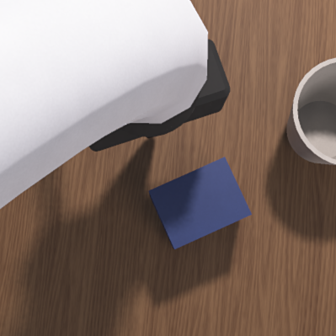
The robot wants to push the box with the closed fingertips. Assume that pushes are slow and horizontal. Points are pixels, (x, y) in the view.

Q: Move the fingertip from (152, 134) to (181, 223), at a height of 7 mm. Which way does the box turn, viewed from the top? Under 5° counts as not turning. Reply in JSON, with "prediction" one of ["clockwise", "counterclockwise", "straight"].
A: {"prediction": "counterclockwise"}
